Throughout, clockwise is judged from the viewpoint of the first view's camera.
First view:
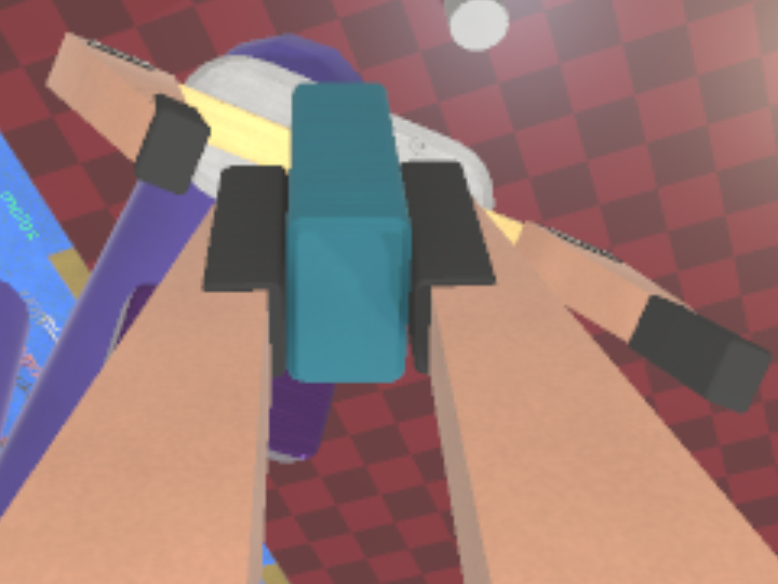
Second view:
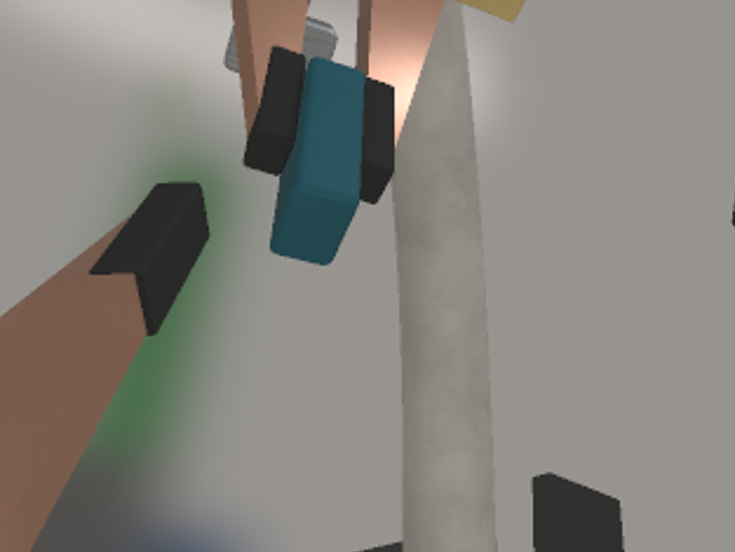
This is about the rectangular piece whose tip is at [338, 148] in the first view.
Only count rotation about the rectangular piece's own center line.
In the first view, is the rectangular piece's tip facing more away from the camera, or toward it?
Away
